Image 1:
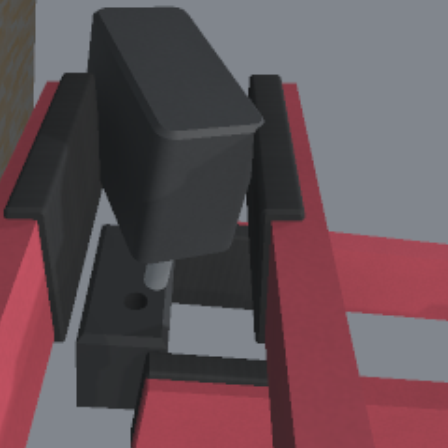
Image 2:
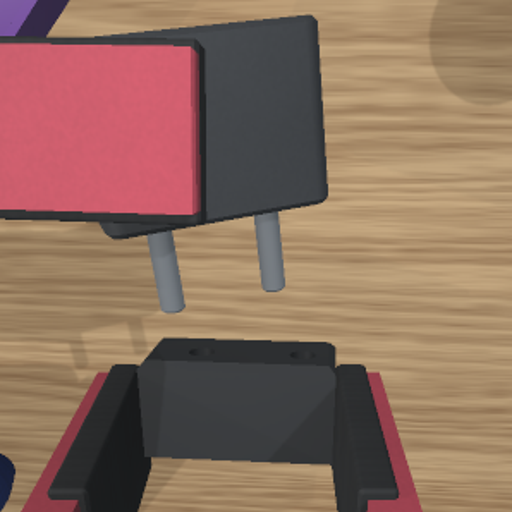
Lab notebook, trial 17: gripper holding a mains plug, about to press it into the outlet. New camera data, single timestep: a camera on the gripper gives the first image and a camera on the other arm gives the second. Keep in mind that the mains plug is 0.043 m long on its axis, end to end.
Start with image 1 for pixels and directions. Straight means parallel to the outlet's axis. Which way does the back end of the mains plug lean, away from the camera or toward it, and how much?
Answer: Toward the camera, 6 degrees.
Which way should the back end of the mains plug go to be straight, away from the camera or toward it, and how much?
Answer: Away from the camera, 6 degrees.
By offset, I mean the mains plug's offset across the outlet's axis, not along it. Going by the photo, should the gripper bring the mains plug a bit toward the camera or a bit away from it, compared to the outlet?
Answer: A bit away from the camera, 4.9 mm.
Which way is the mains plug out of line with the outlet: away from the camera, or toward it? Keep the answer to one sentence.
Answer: It is out of line toward the camera.
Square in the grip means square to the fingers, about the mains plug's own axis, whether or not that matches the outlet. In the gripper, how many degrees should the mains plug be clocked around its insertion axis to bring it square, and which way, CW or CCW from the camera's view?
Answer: 23° CW
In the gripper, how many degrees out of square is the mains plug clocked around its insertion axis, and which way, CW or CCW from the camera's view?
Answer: 23° CCW
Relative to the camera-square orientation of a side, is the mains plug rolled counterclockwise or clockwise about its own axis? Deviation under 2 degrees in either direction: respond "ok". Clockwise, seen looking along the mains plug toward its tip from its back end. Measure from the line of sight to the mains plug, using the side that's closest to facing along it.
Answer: counterclockwise
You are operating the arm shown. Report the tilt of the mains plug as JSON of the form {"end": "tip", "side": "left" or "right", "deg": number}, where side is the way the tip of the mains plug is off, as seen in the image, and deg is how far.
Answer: {"end": "tip", "side": "left", "deg": 6}
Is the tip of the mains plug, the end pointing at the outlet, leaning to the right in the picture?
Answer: No
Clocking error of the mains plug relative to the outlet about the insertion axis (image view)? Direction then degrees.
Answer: CCW 24 deg
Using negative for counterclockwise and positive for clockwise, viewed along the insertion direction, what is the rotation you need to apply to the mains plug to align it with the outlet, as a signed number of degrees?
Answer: +24°
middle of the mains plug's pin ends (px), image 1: (139, 246)
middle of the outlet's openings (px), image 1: (140, 269)
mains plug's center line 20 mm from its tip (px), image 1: (154, 168)
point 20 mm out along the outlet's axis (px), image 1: (143, 190)
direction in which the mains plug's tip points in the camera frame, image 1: [-0.20, 0.78, 0.59]
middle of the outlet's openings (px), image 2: (252, 353)
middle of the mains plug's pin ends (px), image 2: (224, 299)
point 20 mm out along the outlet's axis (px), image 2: (251, 244)
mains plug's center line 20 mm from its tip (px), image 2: (208, 185)
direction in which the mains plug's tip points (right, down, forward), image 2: [0.10, 0.87, 0.48]
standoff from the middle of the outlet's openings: 10.1 mm
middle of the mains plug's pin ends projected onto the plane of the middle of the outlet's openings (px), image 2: (226, 352)
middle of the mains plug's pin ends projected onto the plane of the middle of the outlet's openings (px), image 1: (138, 285)
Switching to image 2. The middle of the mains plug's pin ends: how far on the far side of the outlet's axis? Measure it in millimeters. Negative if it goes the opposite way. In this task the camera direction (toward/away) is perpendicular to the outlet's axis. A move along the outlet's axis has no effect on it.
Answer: 0.6
